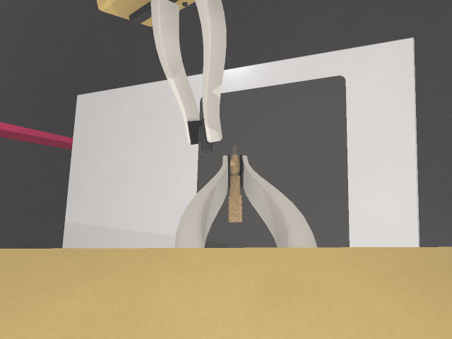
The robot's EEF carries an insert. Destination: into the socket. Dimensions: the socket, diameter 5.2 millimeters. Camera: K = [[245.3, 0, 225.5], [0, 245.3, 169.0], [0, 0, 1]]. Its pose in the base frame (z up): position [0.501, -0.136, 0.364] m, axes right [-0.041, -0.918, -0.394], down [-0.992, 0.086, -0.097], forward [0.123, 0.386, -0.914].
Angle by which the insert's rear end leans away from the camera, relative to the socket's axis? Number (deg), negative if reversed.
-0.1

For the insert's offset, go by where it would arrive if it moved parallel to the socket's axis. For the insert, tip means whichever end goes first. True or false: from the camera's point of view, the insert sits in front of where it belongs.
True

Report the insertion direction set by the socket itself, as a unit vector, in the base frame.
[0.99, 0.00, -0.15]

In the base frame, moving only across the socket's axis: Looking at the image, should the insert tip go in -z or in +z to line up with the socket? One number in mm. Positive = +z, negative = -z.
-12.2

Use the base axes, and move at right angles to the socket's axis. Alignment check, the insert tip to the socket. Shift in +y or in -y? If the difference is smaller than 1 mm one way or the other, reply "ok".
+y

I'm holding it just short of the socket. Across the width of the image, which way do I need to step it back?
To the left.

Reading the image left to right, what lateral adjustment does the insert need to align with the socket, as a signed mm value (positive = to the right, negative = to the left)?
-22.2 mm

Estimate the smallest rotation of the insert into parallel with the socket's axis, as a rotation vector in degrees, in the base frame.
[0, 0, -1]
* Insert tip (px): (234, 146)
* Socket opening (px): (206, 152)
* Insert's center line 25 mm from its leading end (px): (234, 178)
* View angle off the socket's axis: 71.3 degrees
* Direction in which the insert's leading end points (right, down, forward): [0.00, -0.97, 0.26]
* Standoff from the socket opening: 2.6 mm
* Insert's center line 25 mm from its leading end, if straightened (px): (234, 178)
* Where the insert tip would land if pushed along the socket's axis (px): (234, 142)
